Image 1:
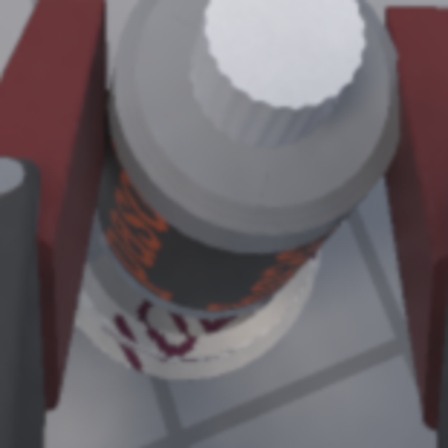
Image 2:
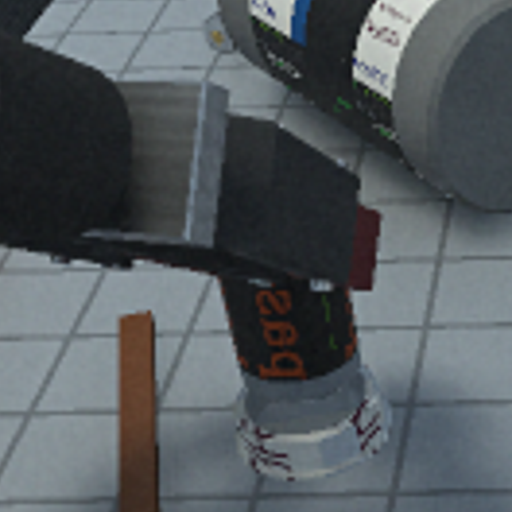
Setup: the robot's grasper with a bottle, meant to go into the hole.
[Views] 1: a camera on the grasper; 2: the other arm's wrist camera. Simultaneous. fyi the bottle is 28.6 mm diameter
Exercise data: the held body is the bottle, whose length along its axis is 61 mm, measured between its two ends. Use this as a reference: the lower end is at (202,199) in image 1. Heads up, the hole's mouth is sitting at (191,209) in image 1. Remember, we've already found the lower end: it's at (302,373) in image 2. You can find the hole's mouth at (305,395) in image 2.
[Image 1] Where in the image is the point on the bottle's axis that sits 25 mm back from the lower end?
(229,143)

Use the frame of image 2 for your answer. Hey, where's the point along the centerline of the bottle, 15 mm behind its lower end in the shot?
(292,320)

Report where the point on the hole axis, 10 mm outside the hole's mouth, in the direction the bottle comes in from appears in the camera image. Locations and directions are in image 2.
(297,363)

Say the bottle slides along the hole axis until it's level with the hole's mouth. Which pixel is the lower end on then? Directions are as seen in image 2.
(308,395)

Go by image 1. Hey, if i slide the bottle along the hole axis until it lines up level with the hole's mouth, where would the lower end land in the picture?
(196,208)

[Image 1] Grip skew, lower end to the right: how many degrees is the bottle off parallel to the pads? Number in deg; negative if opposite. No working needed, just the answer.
-8

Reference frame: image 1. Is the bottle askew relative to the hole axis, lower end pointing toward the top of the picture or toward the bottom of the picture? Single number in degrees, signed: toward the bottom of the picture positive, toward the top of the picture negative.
4

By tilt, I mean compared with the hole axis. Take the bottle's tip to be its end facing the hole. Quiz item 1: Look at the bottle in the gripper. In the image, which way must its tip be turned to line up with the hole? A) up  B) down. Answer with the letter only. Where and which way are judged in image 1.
A

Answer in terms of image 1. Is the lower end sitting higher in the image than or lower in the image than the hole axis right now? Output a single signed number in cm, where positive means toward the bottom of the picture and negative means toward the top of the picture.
0.0

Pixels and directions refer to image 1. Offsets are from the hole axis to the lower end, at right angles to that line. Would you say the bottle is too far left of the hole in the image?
No
